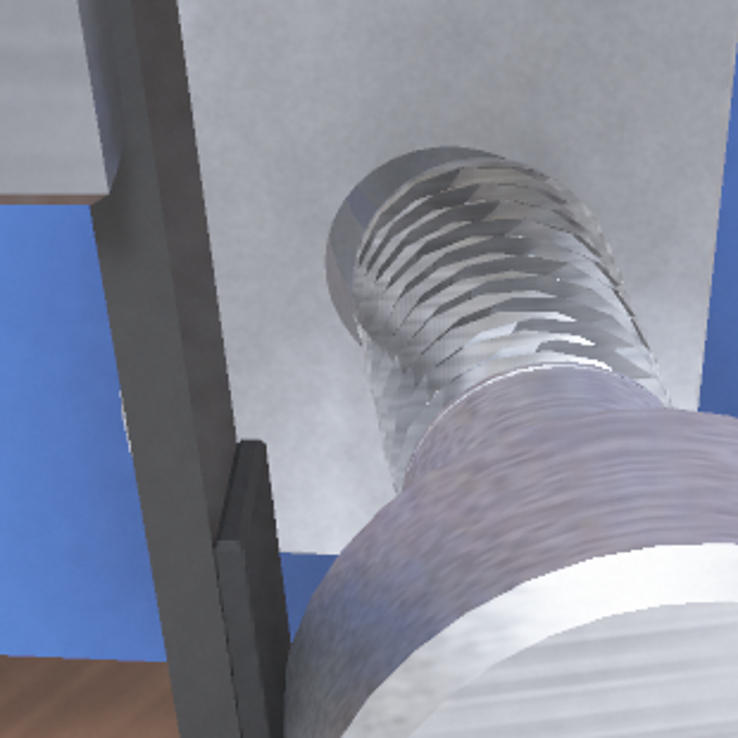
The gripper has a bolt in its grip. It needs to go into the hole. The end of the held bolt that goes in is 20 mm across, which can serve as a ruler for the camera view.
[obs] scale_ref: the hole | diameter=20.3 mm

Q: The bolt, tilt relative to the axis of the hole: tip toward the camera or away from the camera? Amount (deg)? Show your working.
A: If it were straight, the bolt would be seen about 24° from end-on
It's seen about 26° from end-on
Its tail end leans 26 - 24 = 2° away from the camera, so its tip points toward the camera
Answer: Toward, 2 degrees

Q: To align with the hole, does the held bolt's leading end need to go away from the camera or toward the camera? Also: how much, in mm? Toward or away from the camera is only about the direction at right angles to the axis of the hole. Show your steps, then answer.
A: Tip at (479, 275), hole at (453, 269)
Gap along the axis ≈ 9.2 mm
Pushed straight in, it lands at (479, 227)
Its miss has a component of 42.5 px toward the camera
Scale that way ≈ 11.83 px/mm
Offset = 42.5 / 11.83 = 3.6 mm
Answer: Away, 3.6 mm

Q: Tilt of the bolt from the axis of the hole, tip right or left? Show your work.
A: Tip at (479, 275)
50 mm back along its center line: (593, 634)
If it were straight, that would be at (475, 620)
The difference has a component of 119.1 px right
At about 16.89 px/mm, that's 119.1 / 16.89 = 7.1 mm
Its tail end leans asin(7.1 / 50) = 8° that way, so its tip points left
Answer: Left
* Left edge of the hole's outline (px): (325, 263)
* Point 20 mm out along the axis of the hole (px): (449, 379)
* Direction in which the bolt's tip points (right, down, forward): [-0.20, -0.58, 0.79]
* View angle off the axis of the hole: 23 degrees
